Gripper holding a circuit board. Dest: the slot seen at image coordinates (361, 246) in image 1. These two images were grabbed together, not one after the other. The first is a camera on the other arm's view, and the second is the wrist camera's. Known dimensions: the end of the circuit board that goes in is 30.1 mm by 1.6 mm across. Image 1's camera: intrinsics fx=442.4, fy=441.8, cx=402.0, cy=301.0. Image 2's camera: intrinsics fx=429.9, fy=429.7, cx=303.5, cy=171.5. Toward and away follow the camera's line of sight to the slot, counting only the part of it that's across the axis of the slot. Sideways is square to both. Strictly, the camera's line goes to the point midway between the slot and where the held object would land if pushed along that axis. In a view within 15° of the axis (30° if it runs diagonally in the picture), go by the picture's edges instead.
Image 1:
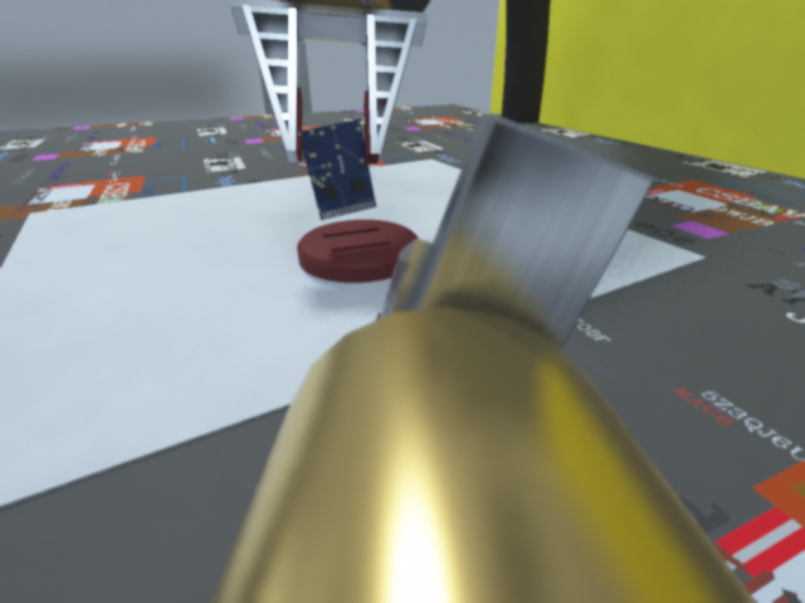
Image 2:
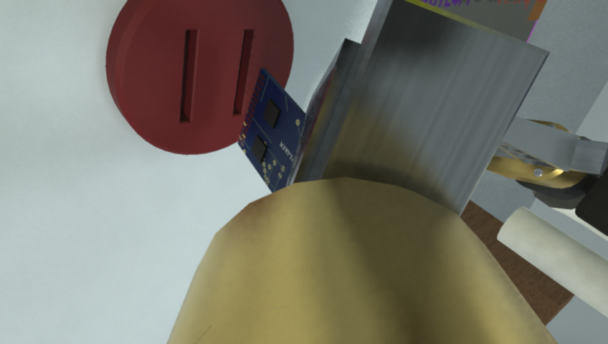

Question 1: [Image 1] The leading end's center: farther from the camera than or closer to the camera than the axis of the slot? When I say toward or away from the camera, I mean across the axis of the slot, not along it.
Farther
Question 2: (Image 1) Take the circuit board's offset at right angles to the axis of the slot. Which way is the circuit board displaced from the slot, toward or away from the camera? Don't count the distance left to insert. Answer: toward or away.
away
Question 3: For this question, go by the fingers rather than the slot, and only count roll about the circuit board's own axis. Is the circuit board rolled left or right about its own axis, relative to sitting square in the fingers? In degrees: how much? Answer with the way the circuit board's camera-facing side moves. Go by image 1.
9 deg right
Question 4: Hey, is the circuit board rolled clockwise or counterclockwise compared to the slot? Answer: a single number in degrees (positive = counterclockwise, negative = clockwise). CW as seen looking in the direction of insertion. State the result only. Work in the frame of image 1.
-3
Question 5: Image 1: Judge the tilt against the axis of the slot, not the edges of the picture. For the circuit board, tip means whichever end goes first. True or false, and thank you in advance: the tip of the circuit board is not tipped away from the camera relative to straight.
True
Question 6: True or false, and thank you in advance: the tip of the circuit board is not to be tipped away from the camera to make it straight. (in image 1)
False
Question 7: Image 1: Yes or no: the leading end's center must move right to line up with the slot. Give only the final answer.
Yes
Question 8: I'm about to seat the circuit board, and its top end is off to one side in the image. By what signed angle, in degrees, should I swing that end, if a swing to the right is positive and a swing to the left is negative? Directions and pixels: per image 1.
9°
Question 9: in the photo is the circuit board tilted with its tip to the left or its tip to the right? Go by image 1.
right
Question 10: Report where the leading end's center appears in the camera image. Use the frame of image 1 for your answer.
[349, 213]
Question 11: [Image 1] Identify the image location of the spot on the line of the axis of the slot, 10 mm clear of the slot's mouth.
[360, 228]
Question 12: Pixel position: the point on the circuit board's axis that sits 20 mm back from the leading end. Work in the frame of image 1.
[340, 175]
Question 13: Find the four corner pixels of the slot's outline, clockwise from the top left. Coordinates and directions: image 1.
[330, 249], [389, 240], [391, 243], [332, 251]
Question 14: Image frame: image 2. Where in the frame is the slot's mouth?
[243, 75]
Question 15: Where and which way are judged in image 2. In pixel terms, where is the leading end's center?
[250, 107]
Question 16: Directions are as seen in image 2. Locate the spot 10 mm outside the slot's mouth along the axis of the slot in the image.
[258, 86]
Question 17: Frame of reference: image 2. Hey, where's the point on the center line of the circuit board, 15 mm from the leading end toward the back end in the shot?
[271, 135]
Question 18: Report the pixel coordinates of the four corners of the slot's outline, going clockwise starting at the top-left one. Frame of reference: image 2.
[245, 30], [254, 30], [242, 114], [233, 115]
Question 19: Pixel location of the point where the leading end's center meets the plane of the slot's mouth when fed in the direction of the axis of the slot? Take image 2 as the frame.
[225, 87]
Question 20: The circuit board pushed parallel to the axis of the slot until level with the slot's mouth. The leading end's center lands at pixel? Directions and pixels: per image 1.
[351, 242]
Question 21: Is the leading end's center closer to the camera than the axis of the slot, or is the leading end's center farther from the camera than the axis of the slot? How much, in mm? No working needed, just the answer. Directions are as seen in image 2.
3 mm closer
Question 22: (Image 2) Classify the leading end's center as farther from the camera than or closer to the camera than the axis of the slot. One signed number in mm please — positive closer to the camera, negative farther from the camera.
3
